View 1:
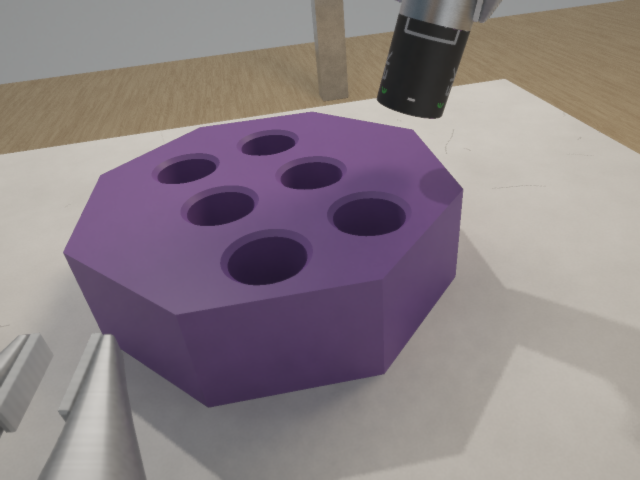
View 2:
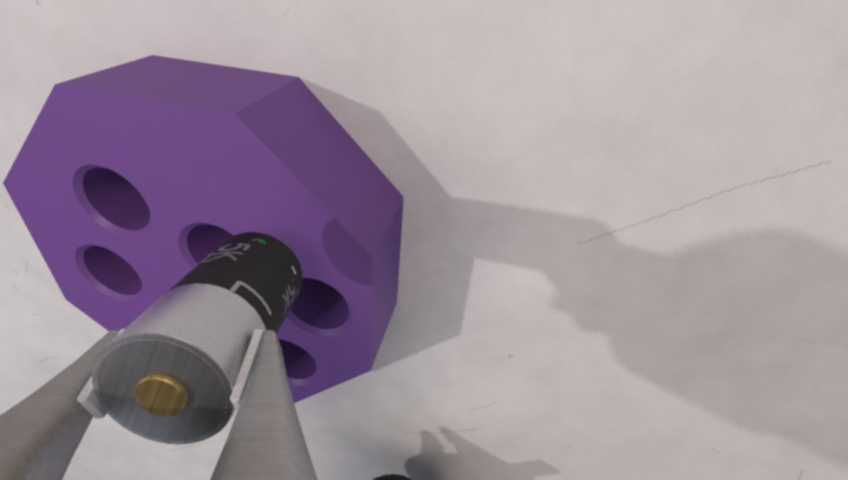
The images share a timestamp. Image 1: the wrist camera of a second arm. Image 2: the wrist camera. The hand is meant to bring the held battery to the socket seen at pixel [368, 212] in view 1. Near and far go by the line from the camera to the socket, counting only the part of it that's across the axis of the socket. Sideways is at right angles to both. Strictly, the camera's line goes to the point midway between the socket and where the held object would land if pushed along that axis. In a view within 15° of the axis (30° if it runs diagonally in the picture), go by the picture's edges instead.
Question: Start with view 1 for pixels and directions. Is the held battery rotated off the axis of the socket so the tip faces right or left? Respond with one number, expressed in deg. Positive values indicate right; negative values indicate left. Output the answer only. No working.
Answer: -16
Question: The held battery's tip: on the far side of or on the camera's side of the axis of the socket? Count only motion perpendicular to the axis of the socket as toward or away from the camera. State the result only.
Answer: Far side
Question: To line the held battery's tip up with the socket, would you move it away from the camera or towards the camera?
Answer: Towards
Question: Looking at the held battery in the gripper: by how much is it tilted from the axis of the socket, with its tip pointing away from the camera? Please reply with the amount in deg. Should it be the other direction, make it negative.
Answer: -7
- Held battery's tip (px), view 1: (408, 107)
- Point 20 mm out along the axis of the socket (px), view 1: (367, 161)
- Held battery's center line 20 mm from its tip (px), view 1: (424, 54)
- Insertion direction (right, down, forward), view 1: [0.08, 0.82, 0.56]
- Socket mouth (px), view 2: (314, 308)
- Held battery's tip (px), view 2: (258, 273)
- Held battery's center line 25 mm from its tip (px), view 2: (221, 319)
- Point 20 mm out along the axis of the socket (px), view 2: (291, 347)
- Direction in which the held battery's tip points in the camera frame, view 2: [0.00, -0.37, 0.93]
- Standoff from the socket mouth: 25.6 mm
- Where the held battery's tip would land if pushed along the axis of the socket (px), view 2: (297, 226)
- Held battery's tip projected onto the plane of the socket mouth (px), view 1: (407, 167)
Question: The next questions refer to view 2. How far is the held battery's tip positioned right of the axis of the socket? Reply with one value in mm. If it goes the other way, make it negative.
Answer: -21.7
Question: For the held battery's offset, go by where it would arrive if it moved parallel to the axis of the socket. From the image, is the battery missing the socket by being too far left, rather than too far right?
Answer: Yes
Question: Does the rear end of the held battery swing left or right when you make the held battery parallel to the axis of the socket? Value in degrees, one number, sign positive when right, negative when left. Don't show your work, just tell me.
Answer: -3
